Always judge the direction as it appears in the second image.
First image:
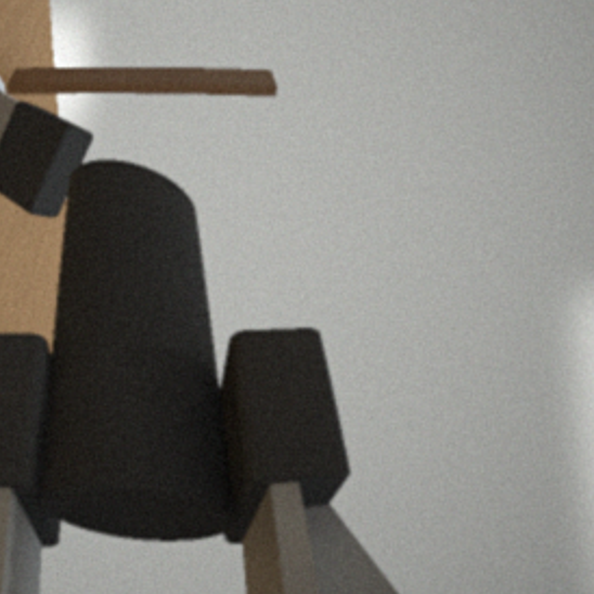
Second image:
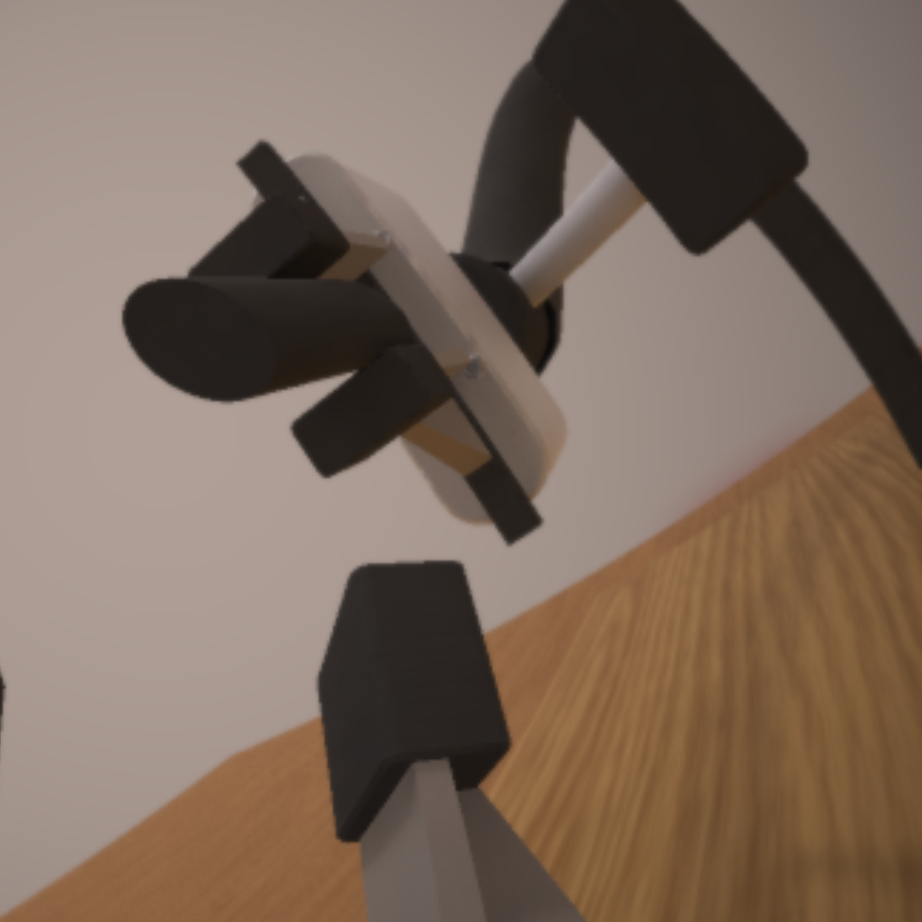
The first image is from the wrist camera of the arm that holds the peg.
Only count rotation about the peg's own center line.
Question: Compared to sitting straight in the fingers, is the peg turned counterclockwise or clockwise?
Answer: Counterclockwise
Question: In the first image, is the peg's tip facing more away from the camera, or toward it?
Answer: Away
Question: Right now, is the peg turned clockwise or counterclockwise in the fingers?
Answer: Counterclockwise
